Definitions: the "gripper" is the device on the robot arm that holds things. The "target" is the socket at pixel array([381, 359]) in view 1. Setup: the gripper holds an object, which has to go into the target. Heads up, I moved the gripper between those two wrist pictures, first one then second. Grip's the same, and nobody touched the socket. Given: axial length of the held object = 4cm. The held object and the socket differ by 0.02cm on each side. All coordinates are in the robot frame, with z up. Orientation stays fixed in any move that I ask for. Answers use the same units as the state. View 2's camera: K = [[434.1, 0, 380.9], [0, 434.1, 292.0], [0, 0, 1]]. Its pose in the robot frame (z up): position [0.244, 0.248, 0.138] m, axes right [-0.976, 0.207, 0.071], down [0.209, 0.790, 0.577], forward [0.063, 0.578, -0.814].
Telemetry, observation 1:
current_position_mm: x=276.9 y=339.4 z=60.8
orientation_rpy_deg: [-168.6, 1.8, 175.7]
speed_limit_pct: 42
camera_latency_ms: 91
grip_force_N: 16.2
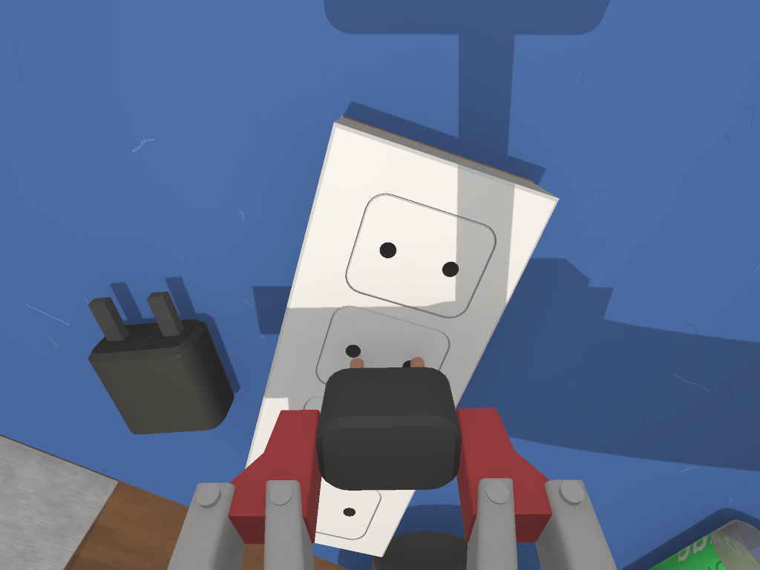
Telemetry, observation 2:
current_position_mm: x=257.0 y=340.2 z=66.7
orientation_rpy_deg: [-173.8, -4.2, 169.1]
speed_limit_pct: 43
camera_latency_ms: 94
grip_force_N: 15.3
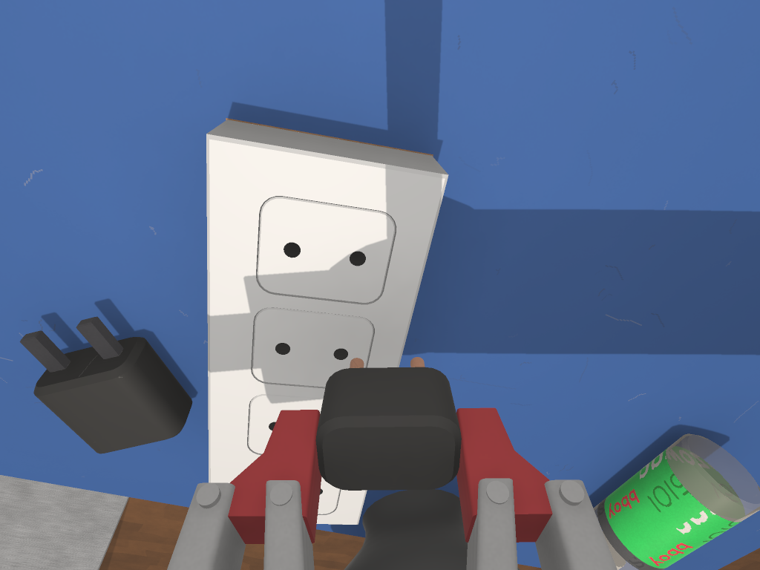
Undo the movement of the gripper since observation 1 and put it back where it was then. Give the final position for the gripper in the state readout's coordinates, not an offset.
x=276.9 y=339.4 z=60.8
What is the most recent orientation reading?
[-173.8, -4.2, 169.1]
